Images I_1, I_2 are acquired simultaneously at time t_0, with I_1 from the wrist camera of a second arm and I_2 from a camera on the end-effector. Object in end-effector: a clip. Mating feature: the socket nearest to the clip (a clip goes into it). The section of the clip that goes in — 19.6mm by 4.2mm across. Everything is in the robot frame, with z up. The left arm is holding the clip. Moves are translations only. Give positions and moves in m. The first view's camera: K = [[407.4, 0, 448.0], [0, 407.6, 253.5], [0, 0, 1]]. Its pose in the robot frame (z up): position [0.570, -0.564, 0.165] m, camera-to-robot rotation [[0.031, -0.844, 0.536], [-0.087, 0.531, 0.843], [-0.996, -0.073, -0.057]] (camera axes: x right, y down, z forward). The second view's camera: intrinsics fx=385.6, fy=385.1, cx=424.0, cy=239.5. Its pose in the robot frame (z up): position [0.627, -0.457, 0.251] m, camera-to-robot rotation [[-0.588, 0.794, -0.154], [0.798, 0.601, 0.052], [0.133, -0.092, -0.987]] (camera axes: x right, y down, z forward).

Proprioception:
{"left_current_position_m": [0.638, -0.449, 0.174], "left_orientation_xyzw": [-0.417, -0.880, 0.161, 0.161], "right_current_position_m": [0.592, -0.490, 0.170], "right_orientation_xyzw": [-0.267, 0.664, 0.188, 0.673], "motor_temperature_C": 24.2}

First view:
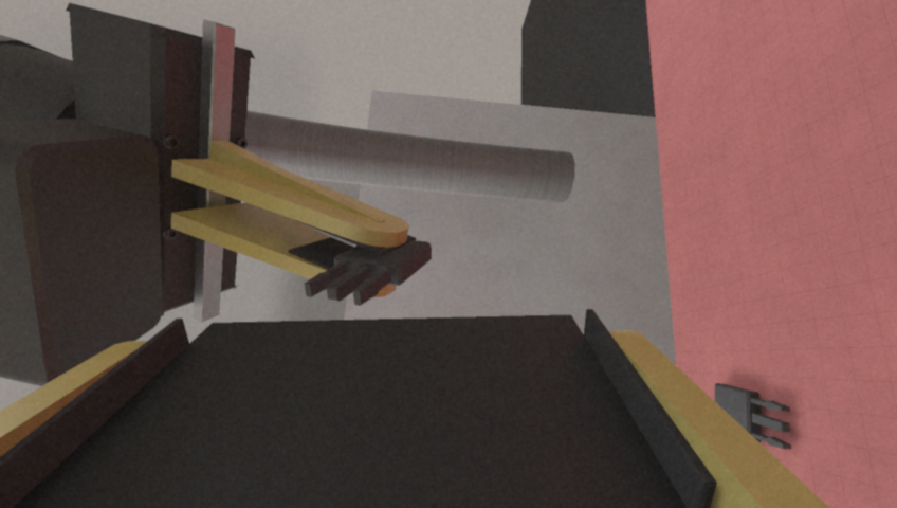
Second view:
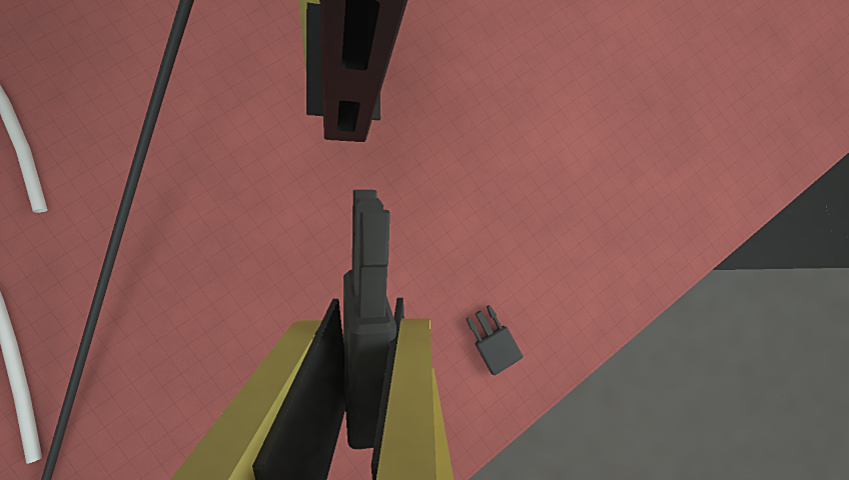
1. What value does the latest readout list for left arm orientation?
[-0.417, -0.880, 0.161, 0.161]
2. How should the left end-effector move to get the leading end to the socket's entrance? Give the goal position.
[0.617, -0.467, 0.174]
